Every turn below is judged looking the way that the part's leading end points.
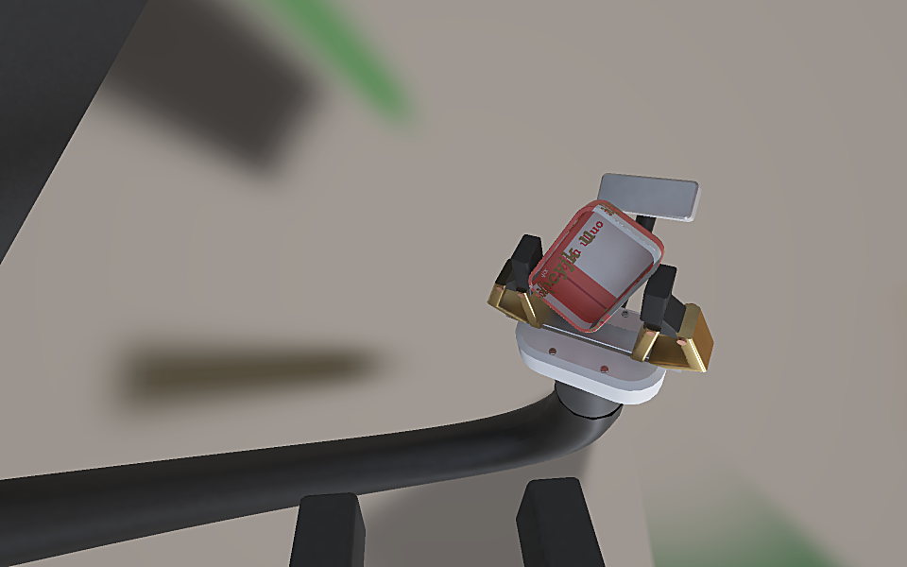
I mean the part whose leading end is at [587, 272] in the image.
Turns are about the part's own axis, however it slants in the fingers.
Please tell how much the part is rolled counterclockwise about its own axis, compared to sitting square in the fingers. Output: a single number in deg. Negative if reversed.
27
